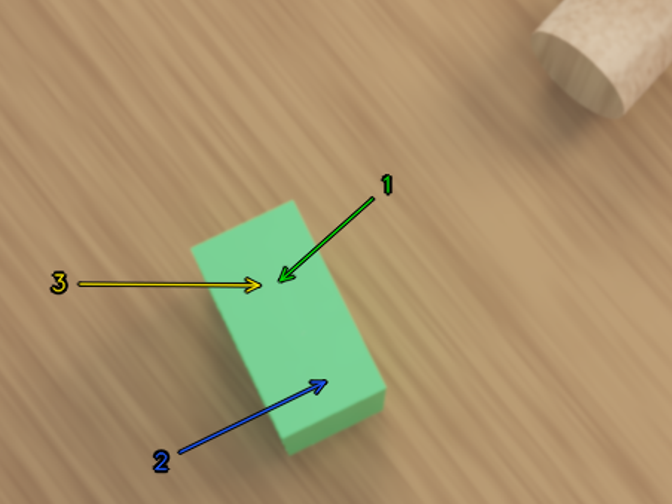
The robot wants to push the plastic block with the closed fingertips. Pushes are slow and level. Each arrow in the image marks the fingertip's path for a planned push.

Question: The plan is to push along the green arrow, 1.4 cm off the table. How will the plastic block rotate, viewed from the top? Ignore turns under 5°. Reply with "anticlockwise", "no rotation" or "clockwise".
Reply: anticlockwise
